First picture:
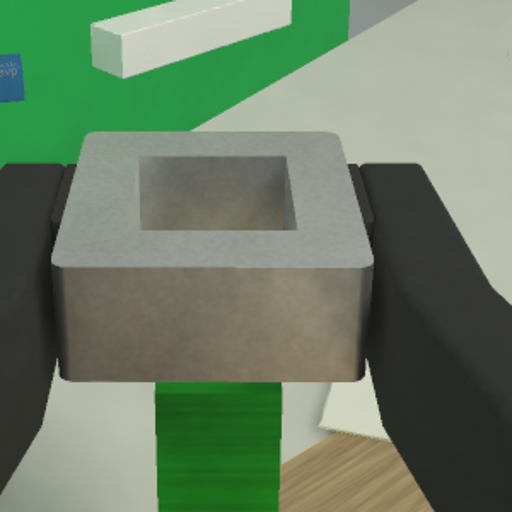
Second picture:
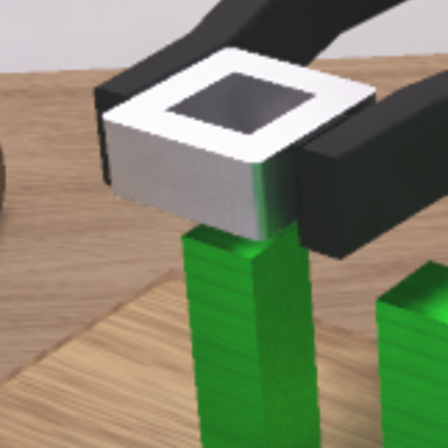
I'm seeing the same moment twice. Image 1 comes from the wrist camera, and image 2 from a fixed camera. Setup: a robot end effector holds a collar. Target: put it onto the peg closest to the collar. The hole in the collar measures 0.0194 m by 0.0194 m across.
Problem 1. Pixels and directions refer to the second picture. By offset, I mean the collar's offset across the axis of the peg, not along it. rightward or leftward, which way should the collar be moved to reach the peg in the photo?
leftward
